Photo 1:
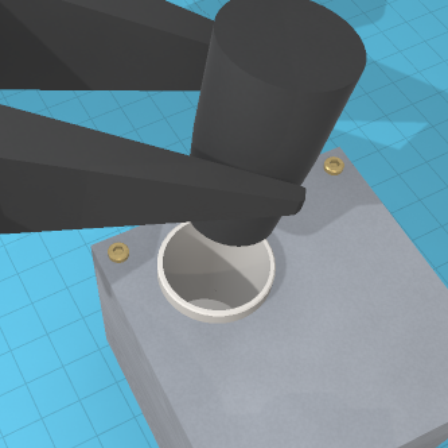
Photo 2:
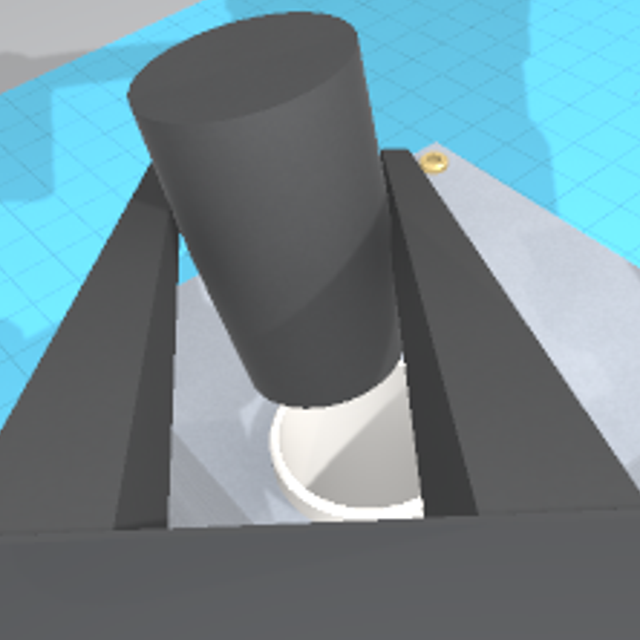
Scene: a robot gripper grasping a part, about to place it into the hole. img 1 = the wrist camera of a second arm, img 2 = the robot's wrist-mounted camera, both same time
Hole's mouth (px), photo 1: (216, 262)
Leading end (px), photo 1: (230, 209)
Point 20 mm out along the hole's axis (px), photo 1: (223, 214)
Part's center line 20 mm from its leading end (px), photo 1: (254, 143)
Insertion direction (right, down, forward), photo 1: [0.00, 0.44, 0.90]
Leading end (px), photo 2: (325, 352)
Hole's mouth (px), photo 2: (370, 430)
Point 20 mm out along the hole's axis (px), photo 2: (360, 334)
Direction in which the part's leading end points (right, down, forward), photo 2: [0.24, 0.82, 0.52]
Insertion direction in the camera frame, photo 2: [0.11, 0.76, 0.64]
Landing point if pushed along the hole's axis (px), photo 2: (334, 425)
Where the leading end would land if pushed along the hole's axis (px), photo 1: (224, 246)
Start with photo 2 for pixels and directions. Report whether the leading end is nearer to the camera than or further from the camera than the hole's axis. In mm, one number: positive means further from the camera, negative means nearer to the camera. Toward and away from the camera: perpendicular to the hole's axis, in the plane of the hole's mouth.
1.5
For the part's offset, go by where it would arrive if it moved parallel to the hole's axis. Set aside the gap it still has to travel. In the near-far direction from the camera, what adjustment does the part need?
Move it nearer the camera.
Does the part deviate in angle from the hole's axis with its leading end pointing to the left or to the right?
Right
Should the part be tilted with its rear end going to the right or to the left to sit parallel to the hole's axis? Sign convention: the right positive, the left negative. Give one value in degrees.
7.2
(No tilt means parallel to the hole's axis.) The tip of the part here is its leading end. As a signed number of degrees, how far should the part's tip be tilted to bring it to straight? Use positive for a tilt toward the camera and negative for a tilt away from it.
-7.6°
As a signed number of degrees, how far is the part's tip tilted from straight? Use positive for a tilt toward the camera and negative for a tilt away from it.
+7.6°
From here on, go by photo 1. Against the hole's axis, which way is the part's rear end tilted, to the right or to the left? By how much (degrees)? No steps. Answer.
7.4° right
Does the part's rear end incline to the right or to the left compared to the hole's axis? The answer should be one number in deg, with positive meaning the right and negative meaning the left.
7.4
